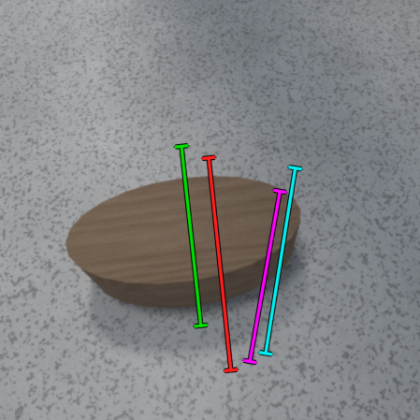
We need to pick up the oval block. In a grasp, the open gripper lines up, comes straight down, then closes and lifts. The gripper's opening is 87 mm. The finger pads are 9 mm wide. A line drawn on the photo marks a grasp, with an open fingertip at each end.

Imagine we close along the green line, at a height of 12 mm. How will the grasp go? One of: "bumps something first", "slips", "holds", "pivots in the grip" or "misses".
holds
